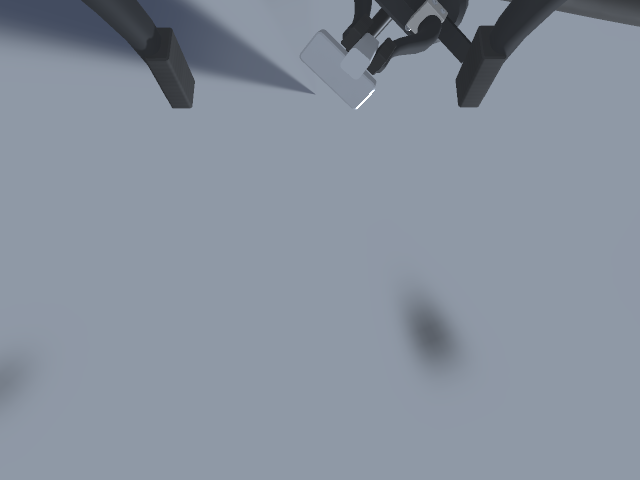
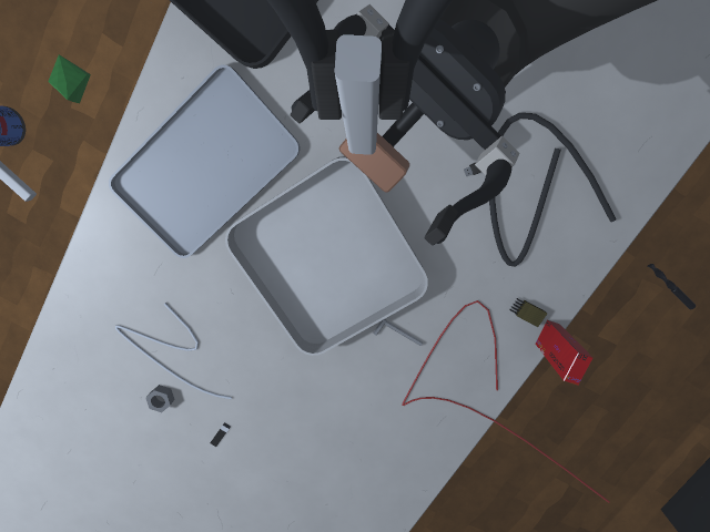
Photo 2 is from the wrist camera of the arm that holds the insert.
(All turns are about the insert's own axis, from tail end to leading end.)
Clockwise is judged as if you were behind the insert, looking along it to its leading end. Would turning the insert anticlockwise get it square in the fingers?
yes
